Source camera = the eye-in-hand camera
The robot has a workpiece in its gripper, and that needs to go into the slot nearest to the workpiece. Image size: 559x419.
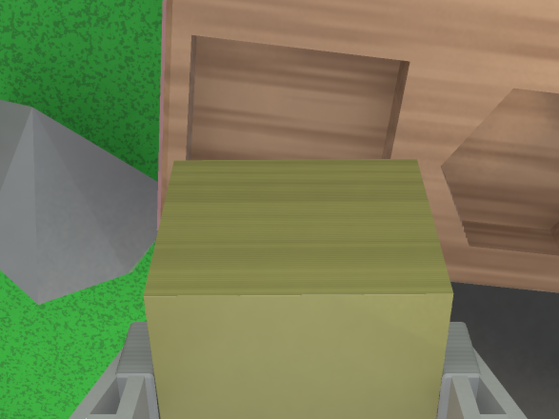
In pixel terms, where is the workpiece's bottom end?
[295, 260]

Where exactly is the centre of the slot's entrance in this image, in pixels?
[289, 149]

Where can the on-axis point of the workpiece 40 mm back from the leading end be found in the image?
[298, 394]

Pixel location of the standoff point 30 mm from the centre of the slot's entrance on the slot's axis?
[287, 208]

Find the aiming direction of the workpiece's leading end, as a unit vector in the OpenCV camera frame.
[-0.01, -0.60, 0.80]

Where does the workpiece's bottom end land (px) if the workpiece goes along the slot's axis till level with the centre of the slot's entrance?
[297, 162]

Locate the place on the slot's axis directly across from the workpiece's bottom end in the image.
[285, 244]

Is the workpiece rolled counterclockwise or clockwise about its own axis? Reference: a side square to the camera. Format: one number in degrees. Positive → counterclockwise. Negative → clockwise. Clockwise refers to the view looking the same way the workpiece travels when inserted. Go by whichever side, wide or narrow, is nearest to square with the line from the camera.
-1

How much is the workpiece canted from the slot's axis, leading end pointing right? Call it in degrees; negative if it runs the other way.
-1

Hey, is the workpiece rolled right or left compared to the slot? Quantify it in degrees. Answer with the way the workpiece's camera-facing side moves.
left, 7°

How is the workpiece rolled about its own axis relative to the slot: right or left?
left

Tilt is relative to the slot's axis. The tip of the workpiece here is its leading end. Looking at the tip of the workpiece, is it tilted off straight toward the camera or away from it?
Toward

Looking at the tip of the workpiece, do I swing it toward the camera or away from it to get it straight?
Away

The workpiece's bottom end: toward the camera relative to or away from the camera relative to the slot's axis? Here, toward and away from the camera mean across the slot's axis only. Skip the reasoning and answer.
away

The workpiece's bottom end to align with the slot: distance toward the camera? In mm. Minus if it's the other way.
3.7
